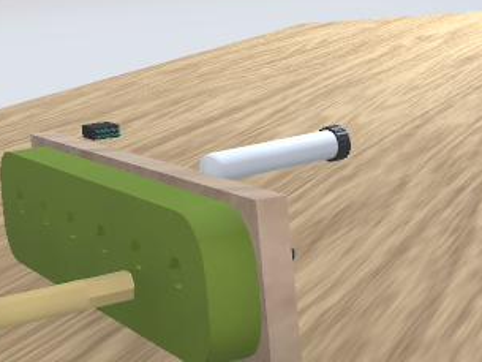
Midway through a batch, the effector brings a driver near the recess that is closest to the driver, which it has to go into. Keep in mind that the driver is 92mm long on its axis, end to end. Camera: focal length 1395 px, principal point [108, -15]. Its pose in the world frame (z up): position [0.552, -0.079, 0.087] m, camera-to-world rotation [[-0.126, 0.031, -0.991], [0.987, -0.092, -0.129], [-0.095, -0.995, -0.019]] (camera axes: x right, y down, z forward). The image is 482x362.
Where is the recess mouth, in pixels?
[136, 254]
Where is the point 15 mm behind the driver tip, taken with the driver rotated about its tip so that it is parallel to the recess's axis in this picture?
[63, 296]
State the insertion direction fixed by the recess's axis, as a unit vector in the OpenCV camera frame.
[0.93, -0.10, 0.34]
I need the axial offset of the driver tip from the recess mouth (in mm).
3.0
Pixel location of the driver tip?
[131, 284]
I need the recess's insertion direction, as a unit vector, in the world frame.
[-0.46, 0.89, 0.00]
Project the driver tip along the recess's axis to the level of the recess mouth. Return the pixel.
[144, 281]
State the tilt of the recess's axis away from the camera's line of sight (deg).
70.2
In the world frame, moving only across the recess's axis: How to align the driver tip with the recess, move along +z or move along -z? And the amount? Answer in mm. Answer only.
5.2 mm +z
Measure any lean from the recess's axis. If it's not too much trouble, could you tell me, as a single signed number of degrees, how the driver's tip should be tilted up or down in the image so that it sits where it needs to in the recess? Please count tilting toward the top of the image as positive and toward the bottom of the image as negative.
-2.3°
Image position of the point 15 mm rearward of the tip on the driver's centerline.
[62, 299]
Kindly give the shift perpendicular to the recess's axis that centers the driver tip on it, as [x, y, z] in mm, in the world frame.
[-2.9, -1.5, 5.2]
